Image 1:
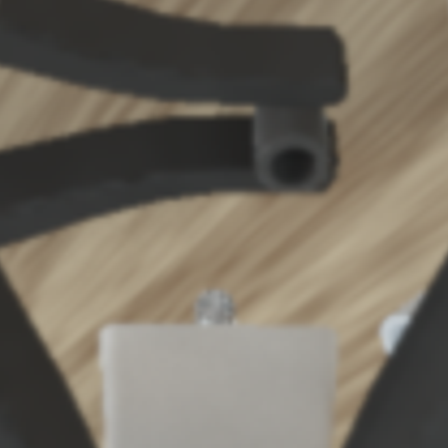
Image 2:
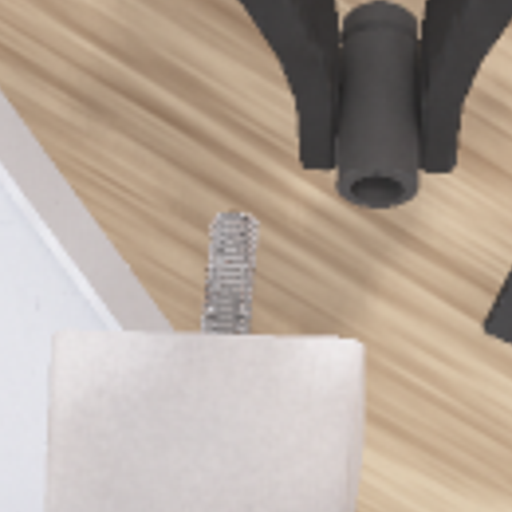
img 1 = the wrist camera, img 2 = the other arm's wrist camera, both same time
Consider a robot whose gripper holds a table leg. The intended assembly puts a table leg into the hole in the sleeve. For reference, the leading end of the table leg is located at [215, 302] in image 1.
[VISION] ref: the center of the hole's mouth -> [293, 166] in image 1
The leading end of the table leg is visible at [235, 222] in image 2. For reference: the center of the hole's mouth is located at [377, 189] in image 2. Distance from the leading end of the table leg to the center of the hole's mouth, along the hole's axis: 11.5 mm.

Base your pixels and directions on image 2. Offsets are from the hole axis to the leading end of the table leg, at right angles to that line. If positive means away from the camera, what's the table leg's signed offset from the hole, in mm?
-10.5 mm
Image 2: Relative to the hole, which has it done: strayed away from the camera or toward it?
toward
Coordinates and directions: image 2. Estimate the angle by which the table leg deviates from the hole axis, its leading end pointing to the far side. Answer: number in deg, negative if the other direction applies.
0
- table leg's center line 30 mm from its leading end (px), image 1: [216, 446]
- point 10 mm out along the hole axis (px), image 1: [296, 209]
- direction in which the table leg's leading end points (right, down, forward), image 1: [0.01, -0.79, 0.62]
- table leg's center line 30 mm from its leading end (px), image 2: [213, 462]
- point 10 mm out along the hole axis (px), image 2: [376, 256]
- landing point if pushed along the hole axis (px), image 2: [242, 142]
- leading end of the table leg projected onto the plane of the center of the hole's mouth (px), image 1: [214, 253]
